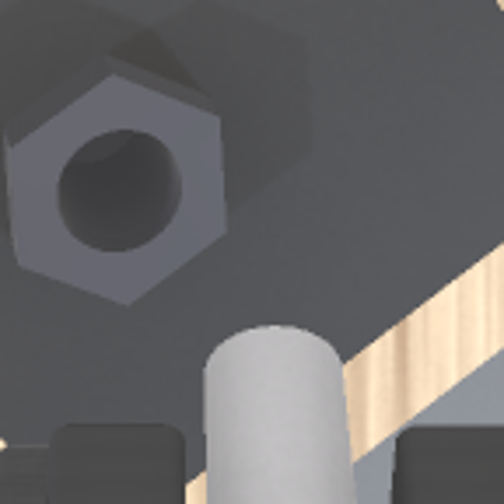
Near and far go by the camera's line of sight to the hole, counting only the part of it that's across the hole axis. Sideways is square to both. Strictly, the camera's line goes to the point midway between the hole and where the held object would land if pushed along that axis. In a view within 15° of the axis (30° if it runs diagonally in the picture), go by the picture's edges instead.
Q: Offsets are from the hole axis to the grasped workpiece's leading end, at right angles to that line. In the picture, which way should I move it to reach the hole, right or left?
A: left
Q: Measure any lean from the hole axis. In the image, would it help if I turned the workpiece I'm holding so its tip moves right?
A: No
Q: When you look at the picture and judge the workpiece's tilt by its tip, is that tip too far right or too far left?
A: The tip is too far right.
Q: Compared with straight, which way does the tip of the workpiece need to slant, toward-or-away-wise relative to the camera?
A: Away from the camera
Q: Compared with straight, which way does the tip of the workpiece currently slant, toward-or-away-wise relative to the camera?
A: Toward the camera
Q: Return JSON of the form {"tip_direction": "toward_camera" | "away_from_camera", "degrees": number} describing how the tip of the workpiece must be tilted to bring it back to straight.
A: {"tip_direction": "away_from_camera", "degrees": 14}
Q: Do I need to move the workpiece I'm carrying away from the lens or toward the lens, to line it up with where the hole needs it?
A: I need to move it toward the lens.
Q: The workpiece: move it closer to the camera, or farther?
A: Closer
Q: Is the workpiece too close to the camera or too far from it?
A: Too far
